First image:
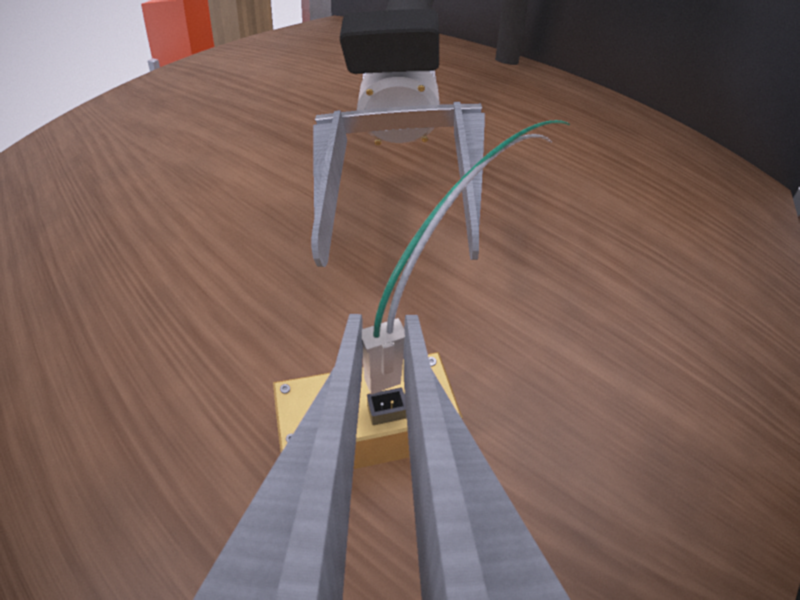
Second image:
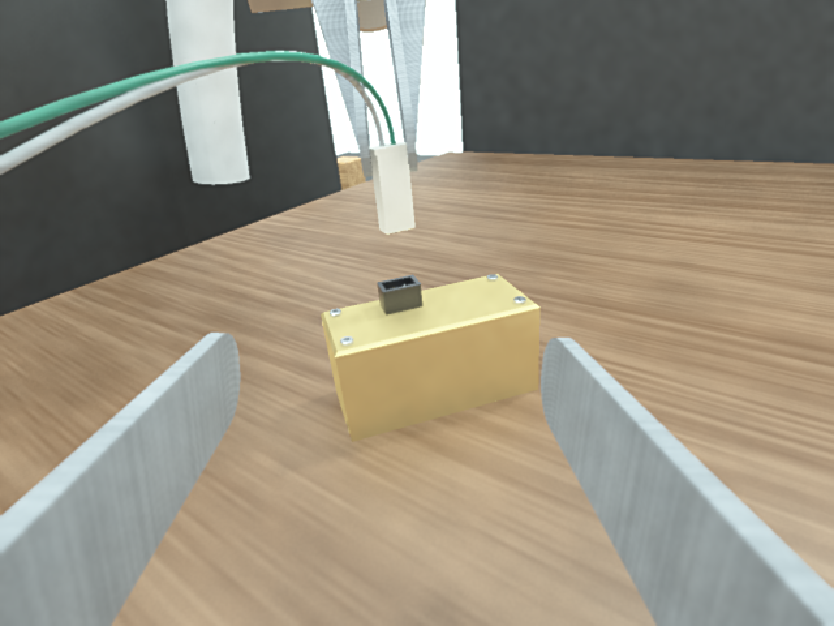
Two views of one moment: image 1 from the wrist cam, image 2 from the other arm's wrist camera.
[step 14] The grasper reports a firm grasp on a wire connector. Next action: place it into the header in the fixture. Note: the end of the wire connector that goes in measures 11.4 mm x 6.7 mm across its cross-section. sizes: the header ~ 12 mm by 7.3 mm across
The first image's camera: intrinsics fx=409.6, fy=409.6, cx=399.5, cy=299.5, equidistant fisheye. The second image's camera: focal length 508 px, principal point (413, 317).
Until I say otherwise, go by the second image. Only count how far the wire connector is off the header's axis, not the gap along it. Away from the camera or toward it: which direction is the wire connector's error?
Away from the camera.
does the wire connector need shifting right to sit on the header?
no
